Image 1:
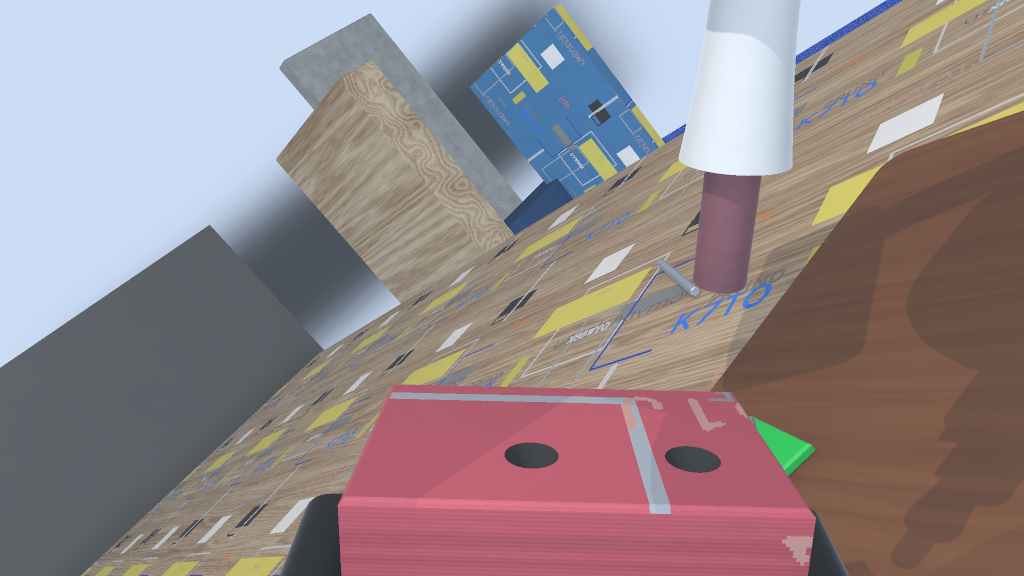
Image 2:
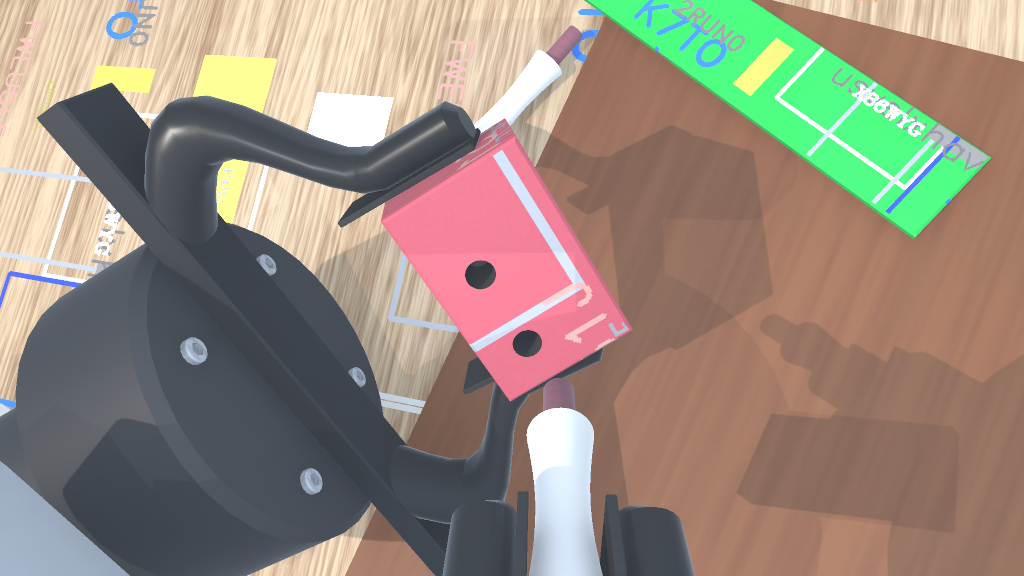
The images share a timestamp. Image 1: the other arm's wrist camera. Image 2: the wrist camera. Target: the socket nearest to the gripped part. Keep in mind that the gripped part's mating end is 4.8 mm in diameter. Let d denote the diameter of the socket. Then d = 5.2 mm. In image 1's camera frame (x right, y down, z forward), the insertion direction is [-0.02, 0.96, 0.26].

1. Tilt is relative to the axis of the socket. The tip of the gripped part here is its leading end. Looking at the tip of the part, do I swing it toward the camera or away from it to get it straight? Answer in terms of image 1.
Toward
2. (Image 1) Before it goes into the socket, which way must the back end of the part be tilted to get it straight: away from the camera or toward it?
The back end must be tilted 8° away from the camera.
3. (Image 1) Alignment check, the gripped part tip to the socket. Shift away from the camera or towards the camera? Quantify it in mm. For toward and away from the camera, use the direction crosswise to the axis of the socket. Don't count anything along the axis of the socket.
towards, 2.8 mm
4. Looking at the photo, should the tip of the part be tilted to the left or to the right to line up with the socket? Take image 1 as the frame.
To the right.
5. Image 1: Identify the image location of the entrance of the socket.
[692, 459]
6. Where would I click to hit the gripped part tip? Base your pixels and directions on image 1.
[719, 283]
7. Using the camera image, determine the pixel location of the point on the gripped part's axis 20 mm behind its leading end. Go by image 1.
[747, 57]
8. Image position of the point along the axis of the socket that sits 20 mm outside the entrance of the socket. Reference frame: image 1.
[710, 253]
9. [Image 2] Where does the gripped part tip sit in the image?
[558, 390]
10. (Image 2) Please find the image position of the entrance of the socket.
[527, 343]
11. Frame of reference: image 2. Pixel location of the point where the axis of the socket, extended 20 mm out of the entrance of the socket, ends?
[542, 401]
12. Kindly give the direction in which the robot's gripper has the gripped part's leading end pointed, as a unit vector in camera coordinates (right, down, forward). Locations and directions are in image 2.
[0.04, -0.43, 0.90]
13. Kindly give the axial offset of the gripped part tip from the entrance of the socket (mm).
16.7 mm
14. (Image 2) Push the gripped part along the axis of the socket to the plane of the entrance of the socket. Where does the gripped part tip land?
[543, 343]
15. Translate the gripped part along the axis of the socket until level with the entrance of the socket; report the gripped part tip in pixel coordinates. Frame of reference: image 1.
[703, 447]
